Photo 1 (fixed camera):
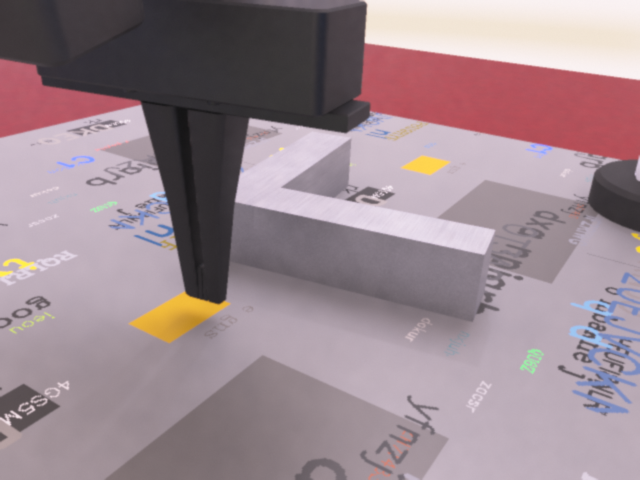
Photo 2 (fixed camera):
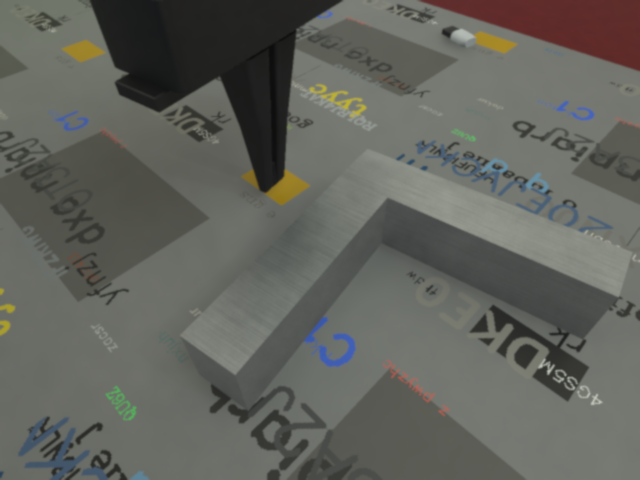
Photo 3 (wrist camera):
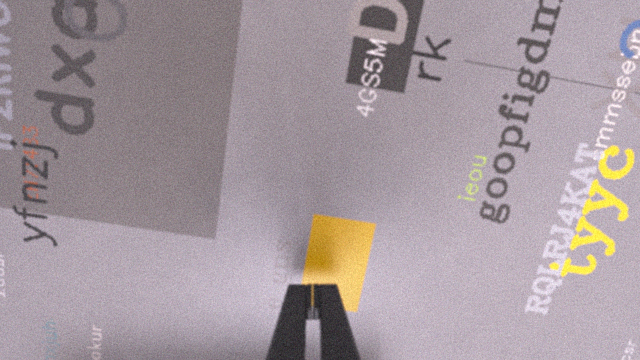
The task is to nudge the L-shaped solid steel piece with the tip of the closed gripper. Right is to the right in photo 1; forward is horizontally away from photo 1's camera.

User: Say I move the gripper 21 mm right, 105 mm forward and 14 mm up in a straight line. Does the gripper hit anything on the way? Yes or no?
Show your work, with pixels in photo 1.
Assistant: Path of the gripper's tip: (205, 298) to (272, 181)
Height above the table: 7 mm to 21 mm
After 41 mm, a finger hits the L-shaped solid steel piece at (256, 206).
Answer: Yes
